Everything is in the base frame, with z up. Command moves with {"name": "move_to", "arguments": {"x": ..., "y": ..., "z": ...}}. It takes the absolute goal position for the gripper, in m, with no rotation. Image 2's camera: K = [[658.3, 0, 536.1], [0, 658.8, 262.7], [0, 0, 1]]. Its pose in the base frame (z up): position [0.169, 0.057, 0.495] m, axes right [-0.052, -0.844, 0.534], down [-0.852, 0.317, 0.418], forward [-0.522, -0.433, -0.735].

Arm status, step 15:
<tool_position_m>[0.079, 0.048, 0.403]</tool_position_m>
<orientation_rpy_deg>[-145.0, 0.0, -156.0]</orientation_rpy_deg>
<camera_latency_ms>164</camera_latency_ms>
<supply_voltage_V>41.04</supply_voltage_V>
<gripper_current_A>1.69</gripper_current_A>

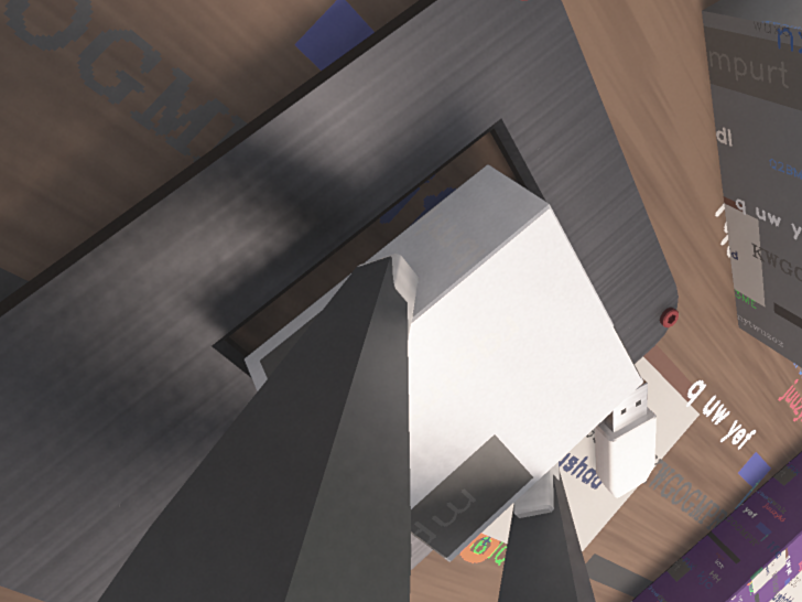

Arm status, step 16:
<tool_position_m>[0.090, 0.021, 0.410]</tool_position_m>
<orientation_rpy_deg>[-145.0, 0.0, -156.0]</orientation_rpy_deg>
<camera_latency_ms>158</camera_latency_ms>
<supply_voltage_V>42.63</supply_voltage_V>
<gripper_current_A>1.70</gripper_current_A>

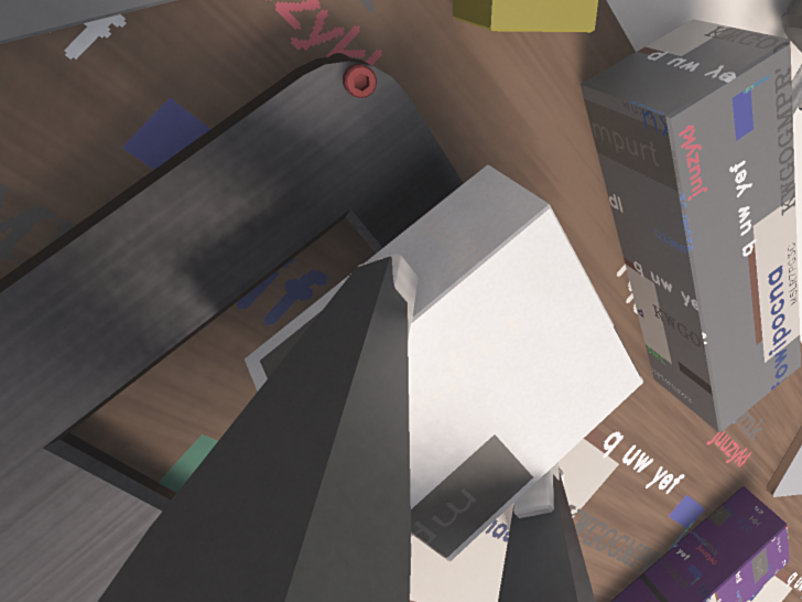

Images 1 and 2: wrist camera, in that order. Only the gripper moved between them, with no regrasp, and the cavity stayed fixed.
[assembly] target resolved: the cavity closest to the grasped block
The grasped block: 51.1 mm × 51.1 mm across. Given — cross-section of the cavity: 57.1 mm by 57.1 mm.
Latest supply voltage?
42.63 V

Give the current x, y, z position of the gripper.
[0.090, 0.021, 0.410]

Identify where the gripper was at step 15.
[0.079, 0.048, 0.403]
